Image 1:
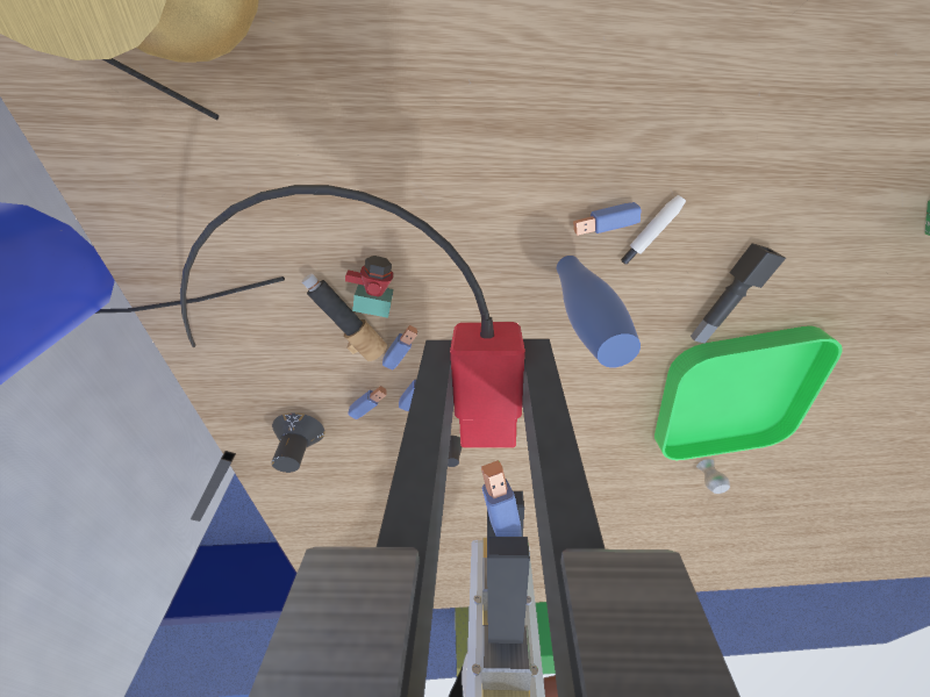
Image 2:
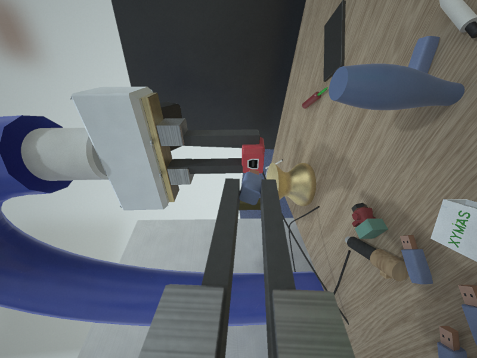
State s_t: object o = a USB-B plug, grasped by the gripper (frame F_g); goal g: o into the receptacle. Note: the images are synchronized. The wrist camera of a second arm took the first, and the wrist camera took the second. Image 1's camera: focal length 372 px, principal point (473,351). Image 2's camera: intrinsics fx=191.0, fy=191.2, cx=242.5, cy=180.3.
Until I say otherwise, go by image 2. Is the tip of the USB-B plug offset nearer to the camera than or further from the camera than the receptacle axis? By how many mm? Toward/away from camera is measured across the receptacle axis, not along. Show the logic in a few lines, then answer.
Image 2: tip at (253,174), receptacle at (253,163)
Image 1: tip at (492,468), receptacle at (488,429)
Let g be the gap along the axis, d the offset away from image 2's camera, and s the offset to the right in image 2
s ≈ 0.0 mm
In image 2 it looks 8.2 mm out along the axis: 0.47 g + 0.88 d = 8.2
In image 1 it looks 15.3 mm out along the axis: 0.75 g - 0.02 d - 0.66 s = 15.3
Solving: g = 20.4 mm, d = -1.6 mm
So: Nearer, 1.6 mm
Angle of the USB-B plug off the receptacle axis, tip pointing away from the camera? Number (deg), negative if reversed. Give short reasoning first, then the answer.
Tip at (253,174)
30 mm back along its center line: (250,190)
If it were straight, that would be at (253,196)
The difference has a component of 6.1 px nearer to the camera
At about 1.18 px/mm, that's 6.1 / 1.18 = 5.2 mm
Its rear end leans asin(5.2 / 30) = 10° that way, so its tip points further from the camera
So: 10
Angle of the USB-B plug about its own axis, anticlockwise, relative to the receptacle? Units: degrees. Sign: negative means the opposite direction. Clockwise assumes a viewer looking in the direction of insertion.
-18
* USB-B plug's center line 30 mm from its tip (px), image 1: (504,520)
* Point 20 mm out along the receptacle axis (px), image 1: (488,467)
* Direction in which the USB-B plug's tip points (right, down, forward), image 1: [-0.20, -0.88, -0.43]
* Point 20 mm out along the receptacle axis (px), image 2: (252,175)
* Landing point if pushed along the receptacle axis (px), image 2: (253,162)
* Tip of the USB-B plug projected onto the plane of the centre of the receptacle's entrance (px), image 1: (492,429)
